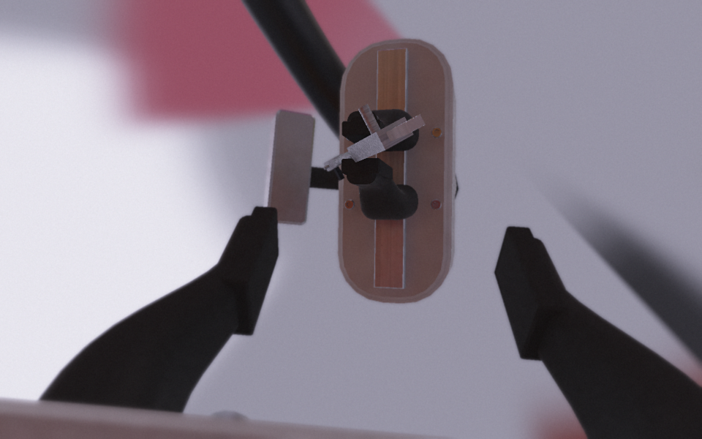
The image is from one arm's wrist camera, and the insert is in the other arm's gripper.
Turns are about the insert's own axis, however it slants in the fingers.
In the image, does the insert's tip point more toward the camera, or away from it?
toward
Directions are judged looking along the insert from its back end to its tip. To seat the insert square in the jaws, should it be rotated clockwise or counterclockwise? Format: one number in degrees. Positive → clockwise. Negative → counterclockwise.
-30.4
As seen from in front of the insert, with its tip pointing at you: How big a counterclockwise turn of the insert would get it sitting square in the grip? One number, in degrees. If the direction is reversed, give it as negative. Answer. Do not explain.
-30.4
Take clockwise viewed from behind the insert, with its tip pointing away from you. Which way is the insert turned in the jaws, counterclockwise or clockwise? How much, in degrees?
clockwise, 30.4 degrees
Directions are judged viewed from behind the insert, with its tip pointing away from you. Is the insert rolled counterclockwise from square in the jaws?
no
